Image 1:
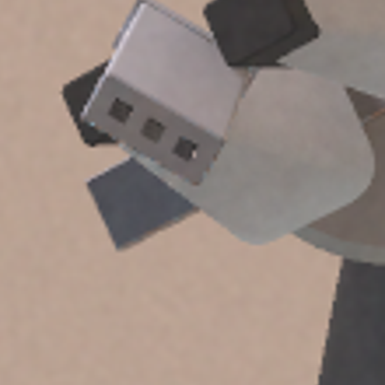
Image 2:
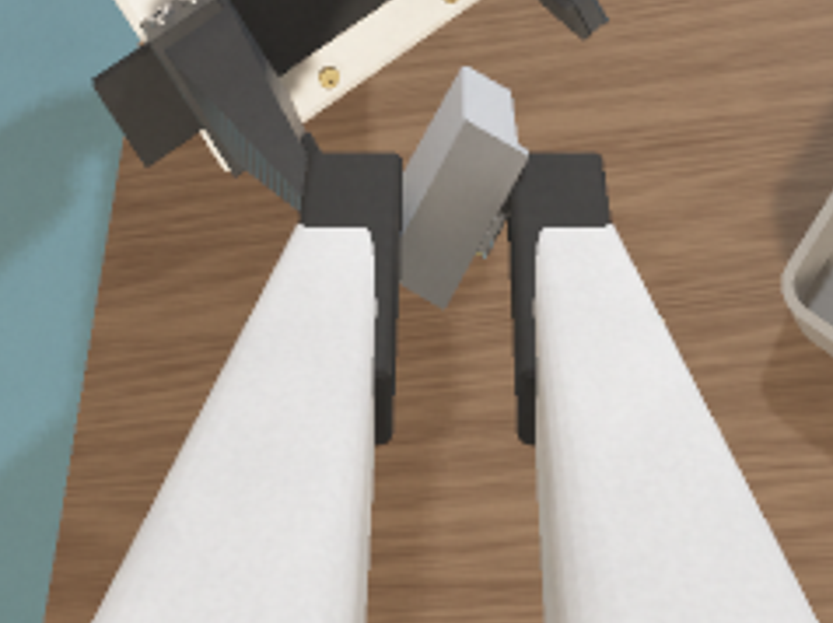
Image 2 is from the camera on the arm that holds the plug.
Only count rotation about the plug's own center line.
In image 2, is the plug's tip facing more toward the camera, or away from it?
away

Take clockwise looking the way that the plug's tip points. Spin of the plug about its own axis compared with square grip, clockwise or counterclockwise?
clockwise

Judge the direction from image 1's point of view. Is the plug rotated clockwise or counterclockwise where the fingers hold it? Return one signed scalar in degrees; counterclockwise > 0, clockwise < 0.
30
